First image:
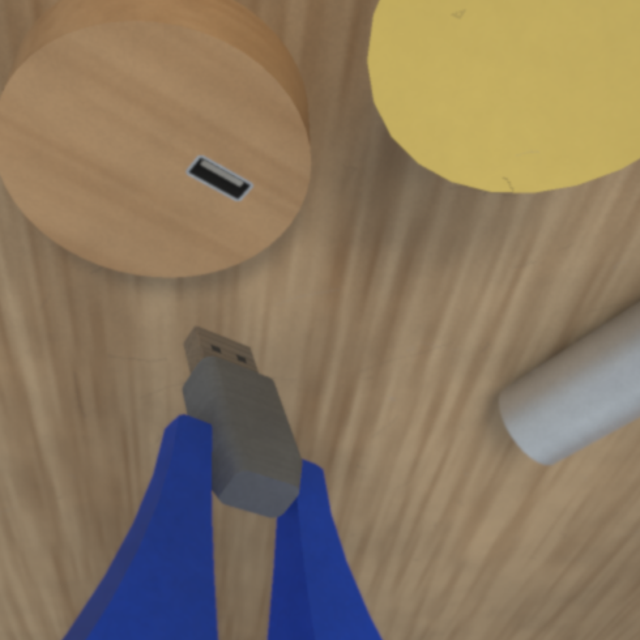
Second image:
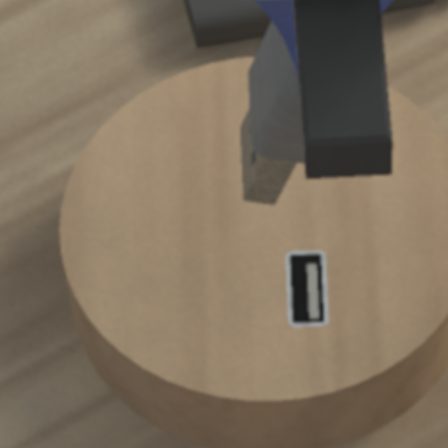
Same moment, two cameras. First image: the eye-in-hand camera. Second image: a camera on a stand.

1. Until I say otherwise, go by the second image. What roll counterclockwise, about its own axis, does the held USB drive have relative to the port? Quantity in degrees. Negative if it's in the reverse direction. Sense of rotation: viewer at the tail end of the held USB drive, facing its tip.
1.3

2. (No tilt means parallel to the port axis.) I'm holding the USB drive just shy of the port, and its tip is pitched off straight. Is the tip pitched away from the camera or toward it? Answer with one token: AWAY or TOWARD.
AWAY

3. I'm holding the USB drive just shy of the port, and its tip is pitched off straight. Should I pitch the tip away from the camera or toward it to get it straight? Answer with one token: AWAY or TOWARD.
TOWARD

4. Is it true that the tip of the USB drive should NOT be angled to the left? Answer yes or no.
yes

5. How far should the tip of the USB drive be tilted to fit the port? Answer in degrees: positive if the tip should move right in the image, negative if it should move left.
+18.5°

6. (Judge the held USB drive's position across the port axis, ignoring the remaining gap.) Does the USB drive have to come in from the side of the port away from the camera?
No

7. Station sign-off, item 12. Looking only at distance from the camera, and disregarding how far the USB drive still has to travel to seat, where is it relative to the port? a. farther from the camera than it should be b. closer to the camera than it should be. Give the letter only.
b
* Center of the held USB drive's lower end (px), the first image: [217, 345]
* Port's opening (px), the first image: [219, 178]
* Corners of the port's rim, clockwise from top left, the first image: [200, 156], [251, 185], [238, 199], [187, 172]
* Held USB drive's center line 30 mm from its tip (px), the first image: [249, 457]
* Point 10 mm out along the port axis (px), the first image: [217, 211]
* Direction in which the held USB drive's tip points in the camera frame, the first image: [-0.22, -0.56, 0.80]
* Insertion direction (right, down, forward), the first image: [0.00, -0.75, 0.66]
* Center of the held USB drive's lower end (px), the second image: [257, 166]
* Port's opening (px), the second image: [307, 288]
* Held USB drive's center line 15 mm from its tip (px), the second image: [289, 102]
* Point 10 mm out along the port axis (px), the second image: [305, 250]
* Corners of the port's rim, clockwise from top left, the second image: [289, 254], [321, 253], [324, 322], [292, 323]
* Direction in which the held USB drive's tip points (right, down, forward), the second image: [-0.34, 0.41, 0.85]
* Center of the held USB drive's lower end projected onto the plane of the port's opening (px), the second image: [267, 319]
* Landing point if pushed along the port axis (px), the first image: [224, 208]

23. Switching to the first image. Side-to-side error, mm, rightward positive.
1.4 mm

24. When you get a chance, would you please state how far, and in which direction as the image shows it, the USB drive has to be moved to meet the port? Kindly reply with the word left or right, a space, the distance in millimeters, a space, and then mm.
left 1.4 mm
